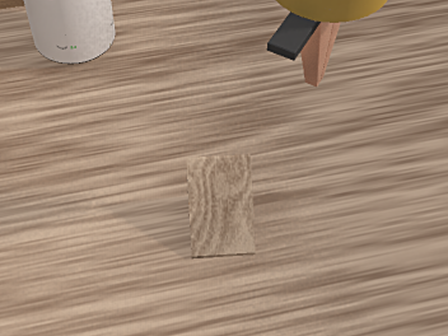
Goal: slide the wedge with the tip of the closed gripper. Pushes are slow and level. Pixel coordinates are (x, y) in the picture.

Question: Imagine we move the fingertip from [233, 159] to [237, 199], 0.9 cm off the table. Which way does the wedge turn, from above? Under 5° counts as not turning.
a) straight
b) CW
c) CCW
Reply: b
